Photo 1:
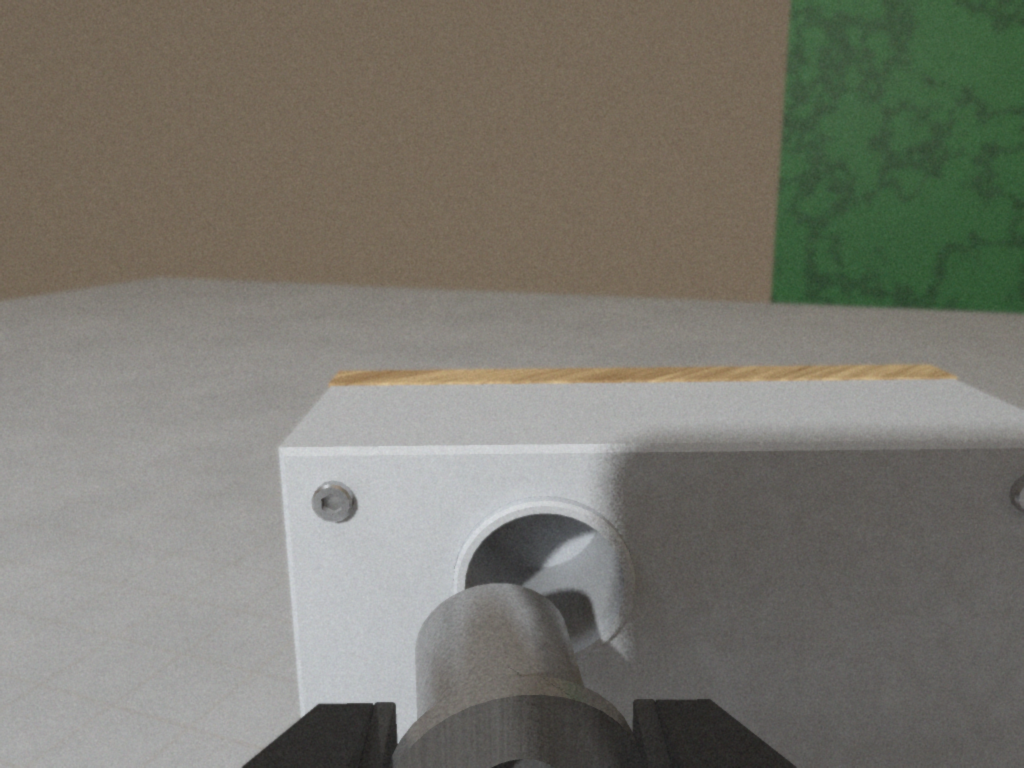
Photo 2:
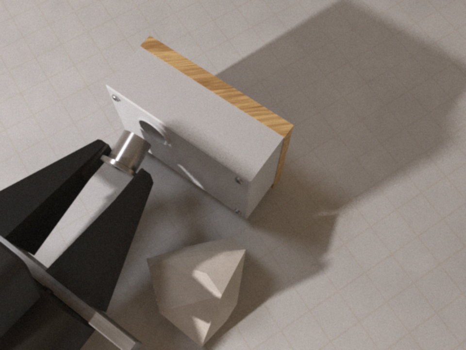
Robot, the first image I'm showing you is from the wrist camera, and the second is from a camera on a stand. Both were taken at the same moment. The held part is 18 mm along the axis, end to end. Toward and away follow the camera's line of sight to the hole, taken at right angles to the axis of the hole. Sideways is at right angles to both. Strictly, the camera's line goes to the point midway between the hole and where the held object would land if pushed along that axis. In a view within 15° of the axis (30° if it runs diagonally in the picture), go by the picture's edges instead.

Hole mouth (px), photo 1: [544, 587]
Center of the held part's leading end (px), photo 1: [492, 648]
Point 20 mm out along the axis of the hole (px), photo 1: [554, 707]
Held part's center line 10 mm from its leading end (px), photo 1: [505, 724]
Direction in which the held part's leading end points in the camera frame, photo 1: [-0.13, -0.37, 0.92]
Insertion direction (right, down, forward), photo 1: [0.00, -0.24, 0.97]
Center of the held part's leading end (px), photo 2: [137, 138]
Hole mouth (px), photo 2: [152, 132]
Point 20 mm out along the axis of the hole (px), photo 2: [126, 163]
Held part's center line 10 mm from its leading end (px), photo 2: [127, 155]
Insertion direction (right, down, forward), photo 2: [0.58, -0.76, 0.29]
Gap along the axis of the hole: 5.7 mm
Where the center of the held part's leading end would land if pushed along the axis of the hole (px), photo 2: [145, 129]
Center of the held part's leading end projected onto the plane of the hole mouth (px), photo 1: [493, 617]
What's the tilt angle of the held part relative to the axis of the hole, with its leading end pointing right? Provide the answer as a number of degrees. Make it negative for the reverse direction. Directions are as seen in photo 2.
-10
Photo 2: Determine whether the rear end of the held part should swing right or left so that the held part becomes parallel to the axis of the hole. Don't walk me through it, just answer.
Left
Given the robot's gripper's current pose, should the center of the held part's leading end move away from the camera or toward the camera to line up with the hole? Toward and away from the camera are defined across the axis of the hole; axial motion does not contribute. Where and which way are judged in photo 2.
Toward
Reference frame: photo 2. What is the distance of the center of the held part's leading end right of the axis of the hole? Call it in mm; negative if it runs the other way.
-3.6
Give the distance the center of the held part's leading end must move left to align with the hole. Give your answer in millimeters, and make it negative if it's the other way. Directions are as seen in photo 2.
-3.6
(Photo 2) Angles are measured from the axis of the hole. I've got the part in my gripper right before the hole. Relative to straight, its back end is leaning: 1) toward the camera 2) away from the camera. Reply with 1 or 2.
2
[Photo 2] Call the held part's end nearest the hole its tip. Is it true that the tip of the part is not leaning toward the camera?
No
